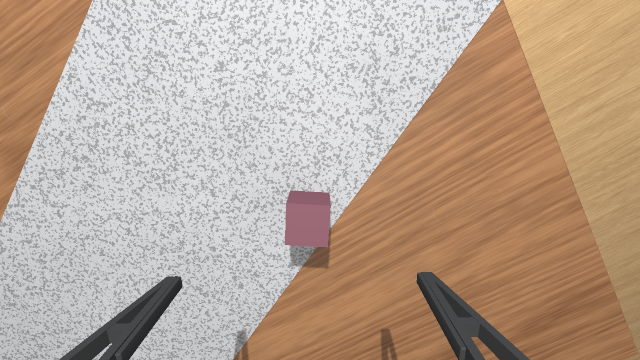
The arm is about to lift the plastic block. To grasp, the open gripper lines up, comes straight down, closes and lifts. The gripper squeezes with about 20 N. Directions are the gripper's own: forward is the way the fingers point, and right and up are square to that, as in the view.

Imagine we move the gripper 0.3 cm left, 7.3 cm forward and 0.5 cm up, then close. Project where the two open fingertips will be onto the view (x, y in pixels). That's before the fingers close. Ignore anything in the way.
(226, 210) and (377, 207)

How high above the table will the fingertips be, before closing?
1.6 cm

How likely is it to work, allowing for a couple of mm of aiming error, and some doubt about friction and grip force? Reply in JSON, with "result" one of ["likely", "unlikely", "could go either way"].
{"result": "likely"}

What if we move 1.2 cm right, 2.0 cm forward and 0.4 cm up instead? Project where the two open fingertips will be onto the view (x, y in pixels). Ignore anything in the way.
(223, 249) and (428, 246)

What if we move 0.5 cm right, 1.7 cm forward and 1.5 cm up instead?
(204, 232) and (418, 228)

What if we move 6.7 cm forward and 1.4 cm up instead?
(226, 200) and (384, 198)

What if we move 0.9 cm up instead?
(179, 263) and (418, 259)

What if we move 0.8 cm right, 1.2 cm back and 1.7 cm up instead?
(183, 261) and (452, 257)

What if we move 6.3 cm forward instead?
(226, 222) and (384, 220)

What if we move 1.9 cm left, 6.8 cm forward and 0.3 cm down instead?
(201, 224) and (354, 221)
